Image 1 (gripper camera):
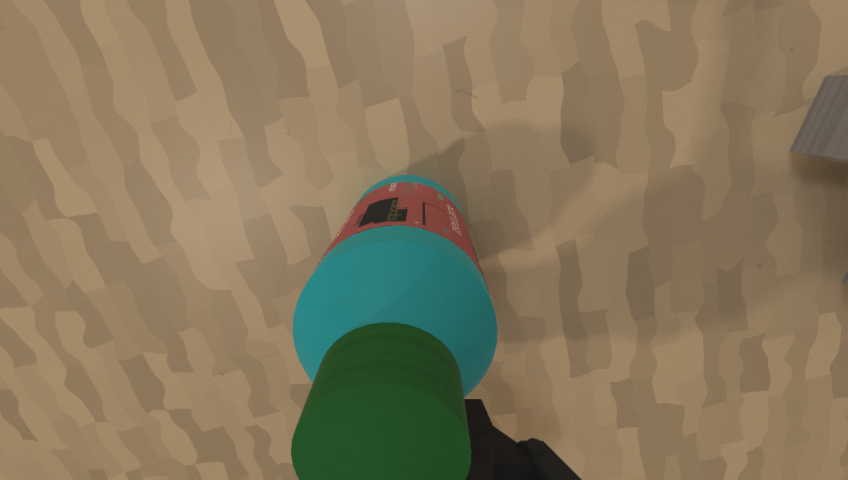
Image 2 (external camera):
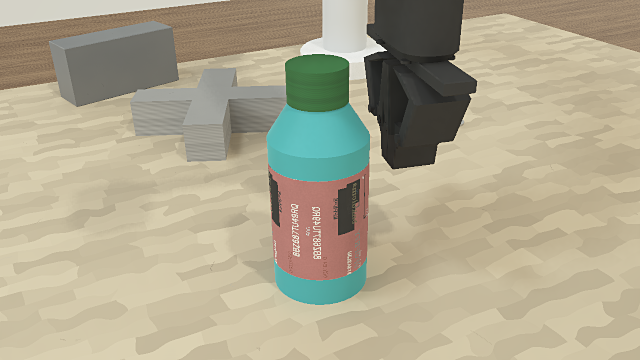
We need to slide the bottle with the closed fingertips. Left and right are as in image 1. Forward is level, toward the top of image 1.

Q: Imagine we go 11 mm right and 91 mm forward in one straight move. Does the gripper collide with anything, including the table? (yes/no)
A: yes
